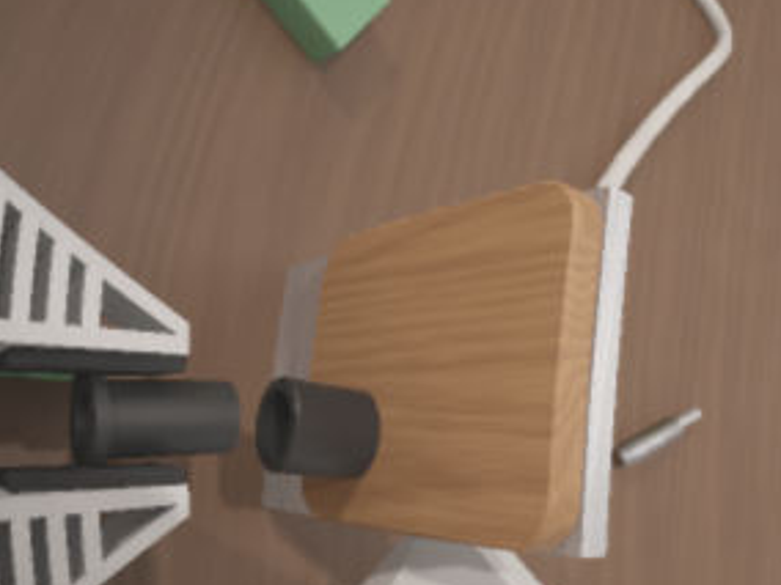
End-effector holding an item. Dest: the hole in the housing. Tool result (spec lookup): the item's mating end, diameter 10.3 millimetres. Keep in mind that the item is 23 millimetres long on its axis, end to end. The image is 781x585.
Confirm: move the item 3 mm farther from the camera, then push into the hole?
Not yet. Tilt the item's back end 7° up in the image and 3° farther from the camera, pivoting on its tip. Then make that move, and guide it straight in.
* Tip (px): x=225, y=417
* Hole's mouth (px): x=274, y=424
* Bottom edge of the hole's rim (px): x=271, y=459
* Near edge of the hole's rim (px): x=290, y=426
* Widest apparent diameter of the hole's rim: 70 px
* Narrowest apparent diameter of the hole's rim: 30 px
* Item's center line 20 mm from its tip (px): x=99, y=419

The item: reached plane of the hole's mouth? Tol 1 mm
No
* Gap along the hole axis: 10 mm
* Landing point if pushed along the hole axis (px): x=284, y=424
